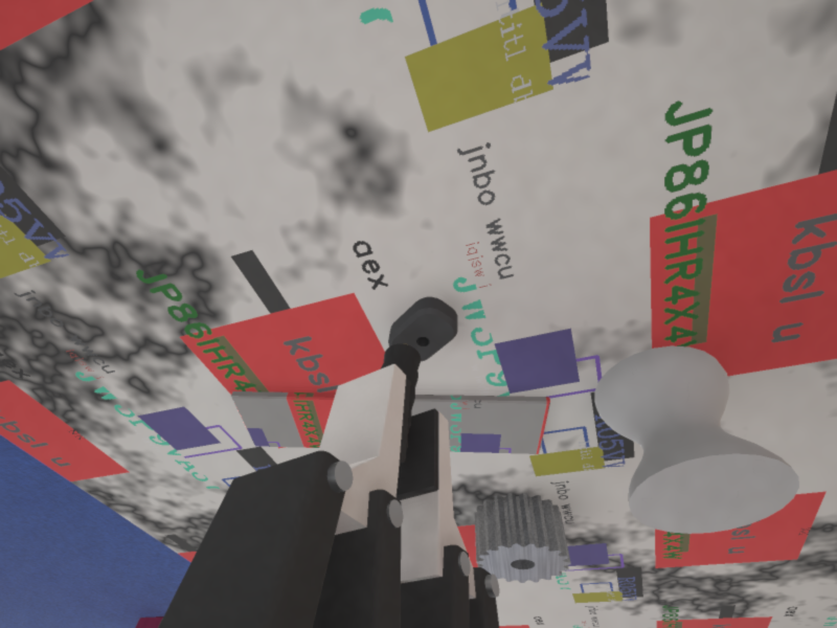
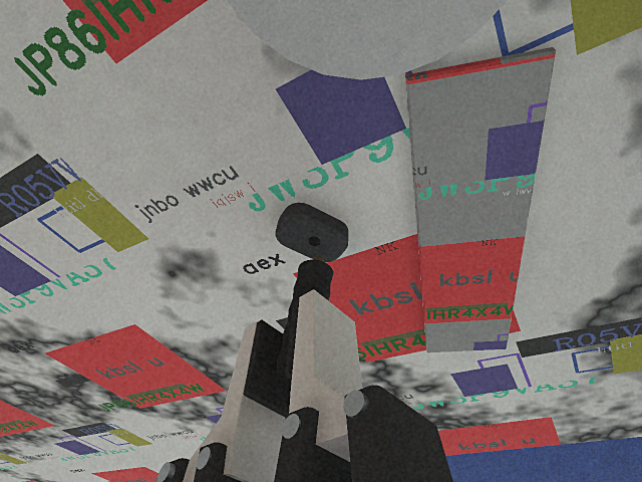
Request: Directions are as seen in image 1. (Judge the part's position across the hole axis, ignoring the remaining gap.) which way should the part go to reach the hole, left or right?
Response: right
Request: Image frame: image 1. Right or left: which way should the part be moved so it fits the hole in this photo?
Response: right
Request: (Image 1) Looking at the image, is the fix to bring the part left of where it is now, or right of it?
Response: The fix is to bring it right.
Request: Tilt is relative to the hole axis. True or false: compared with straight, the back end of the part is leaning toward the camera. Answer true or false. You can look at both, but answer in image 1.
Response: true
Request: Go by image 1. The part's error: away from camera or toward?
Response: Away from the camera.
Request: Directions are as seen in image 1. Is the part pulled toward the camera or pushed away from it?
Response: pushed
